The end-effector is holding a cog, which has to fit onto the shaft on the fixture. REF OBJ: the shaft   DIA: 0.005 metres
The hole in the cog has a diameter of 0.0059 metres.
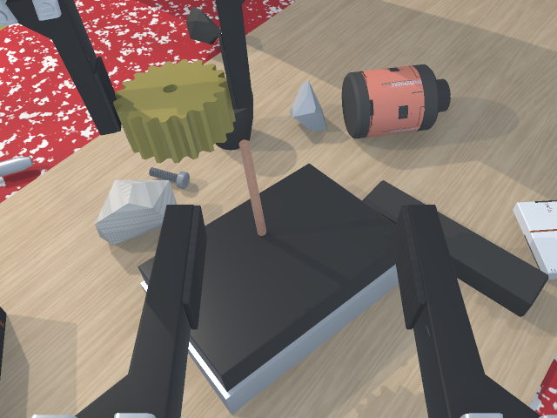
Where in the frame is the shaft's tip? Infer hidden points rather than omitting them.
(243, 142)
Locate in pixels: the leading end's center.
(182, 128)
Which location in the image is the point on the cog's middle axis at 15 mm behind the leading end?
(173, 97)
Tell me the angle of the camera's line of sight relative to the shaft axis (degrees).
53 degrees
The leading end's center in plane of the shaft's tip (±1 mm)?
no
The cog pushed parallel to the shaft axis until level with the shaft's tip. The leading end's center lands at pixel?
(195, 171)
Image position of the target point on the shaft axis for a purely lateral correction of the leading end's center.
(235, 99)
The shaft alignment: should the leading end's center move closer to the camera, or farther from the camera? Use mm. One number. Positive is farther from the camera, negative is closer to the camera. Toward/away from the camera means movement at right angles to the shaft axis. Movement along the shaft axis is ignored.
13
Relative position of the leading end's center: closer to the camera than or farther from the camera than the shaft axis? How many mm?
closer, 13 mm
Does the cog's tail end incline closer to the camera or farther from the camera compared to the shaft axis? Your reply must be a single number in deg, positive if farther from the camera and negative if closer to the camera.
0
